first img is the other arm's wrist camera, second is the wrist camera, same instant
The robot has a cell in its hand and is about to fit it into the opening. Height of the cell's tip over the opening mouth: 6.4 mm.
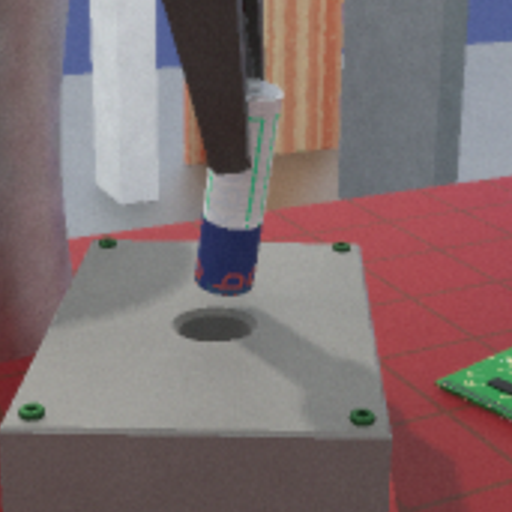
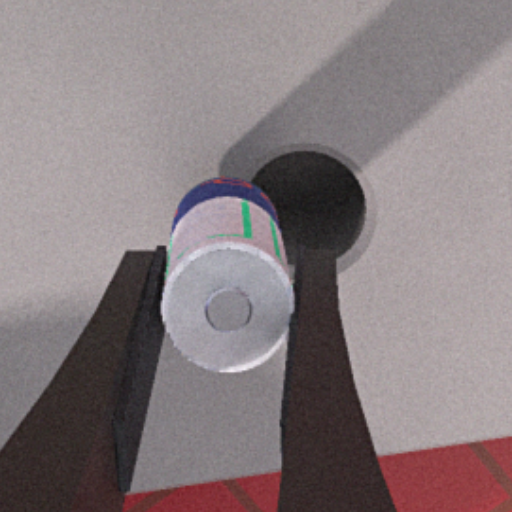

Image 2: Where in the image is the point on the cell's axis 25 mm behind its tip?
(227, 263)
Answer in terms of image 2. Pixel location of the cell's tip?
(225, 228)
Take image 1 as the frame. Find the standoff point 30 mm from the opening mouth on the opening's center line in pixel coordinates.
(214, 202)
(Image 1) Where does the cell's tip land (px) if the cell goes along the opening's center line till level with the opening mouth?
(223, 307)
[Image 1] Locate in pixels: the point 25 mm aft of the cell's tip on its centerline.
(237, 188)
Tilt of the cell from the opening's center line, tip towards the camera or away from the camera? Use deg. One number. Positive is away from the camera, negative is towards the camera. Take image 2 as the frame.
10
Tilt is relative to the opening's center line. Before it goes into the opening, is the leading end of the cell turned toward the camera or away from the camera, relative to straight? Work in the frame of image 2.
away
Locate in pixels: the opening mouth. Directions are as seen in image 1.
(214, 323)
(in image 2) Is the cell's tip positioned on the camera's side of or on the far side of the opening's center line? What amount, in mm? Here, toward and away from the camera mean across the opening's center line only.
2.4 mm to the far side
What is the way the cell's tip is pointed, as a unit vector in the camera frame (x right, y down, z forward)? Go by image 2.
[-0.11, -0.13, 0.99]
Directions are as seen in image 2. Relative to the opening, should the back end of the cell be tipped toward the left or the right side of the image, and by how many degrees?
Toward the left side, 4 degrees
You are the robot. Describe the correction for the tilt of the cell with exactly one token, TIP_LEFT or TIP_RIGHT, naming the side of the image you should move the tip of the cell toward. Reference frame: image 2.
TIP_RIGHT
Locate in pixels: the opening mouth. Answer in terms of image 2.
(304, 212)
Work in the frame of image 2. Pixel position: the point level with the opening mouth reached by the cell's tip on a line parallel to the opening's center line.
(229, 214)
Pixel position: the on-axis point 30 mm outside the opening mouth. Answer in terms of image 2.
(293, 288)
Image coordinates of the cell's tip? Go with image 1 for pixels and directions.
(223, 282)
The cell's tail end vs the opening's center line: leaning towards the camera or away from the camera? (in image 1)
Towards
